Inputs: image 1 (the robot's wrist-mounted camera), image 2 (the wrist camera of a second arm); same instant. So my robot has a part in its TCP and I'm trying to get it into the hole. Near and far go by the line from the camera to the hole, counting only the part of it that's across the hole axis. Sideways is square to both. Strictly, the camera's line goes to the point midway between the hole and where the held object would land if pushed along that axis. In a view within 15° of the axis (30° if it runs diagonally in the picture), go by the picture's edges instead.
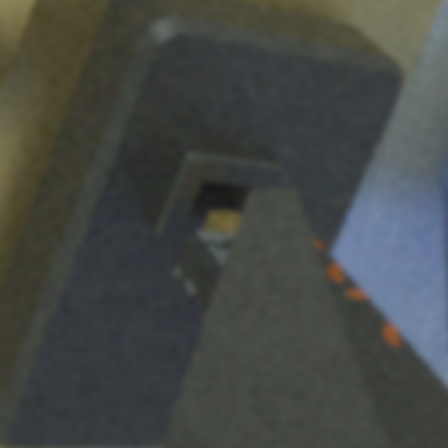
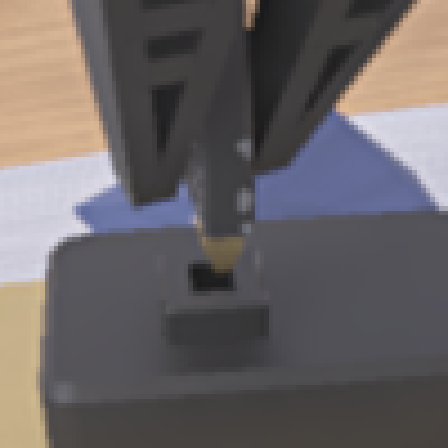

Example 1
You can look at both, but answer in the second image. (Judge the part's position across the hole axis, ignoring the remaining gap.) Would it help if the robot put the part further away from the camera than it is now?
Yes

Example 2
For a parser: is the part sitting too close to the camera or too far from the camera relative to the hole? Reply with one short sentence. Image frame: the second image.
It is too close to the camera.

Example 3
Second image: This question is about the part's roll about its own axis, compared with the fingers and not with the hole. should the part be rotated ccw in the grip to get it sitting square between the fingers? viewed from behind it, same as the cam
yes

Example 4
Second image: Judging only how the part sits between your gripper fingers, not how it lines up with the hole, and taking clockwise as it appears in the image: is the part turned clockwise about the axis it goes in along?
Yes

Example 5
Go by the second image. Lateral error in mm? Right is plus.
1 mm

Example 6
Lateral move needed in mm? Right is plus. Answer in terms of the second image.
-1 mm

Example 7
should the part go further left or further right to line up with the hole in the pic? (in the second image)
further left
